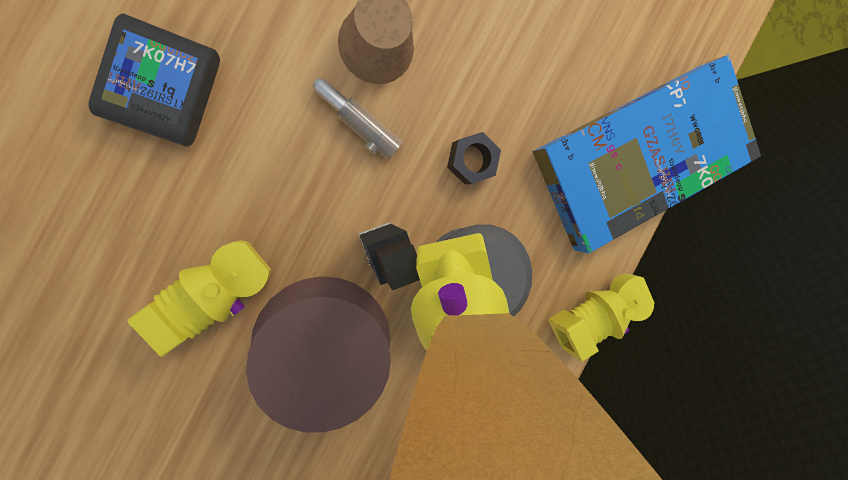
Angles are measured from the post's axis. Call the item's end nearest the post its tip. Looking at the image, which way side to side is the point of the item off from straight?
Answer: Right
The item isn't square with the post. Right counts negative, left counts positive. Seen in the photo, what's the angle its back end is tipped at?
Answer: 11°
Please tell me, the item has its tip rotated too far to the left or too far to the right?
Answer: Too far to the right.
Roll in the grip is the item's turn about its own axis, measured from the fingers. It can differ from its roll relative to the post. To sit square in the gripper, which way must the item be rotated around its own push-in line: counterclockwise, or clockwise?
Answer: It must be rotated clockwise, by 11 degrees.
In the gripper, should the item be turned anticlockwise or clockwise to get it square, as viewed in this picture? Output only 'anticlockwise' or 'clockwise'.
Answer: clockwise
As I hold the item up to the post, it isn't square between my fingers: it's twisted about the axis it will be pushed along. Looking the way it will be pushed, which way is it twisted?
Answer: Counterclockwise
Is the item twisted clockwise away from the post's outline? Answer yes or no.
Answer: Yes
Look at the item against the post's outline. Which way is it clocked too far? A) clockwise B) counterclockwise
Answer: A
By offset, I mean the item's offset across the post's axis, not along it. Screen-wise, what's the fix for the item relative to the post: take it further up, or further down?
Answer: Take it further down on the screen.
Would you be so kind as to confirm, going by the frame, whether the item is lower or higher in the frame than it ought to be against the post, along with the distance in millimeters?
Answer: Higher, 1.3 mm
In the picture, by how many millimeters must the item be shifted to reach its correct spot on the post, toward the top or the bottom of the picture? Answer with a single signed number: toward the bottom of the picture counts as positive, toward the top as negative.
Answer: +1.3 mm
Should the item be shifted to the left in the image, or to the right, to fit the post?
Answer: It should be shifted to the left.
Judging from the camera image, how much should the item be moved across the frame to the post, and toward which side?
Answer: 17.9 mm toward the left
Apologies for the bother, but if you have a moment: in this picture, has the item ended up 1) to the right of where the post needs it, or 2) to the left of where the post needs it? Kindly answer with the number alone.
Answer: 1
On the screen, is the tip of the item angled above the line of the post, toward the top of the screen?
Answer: Yes
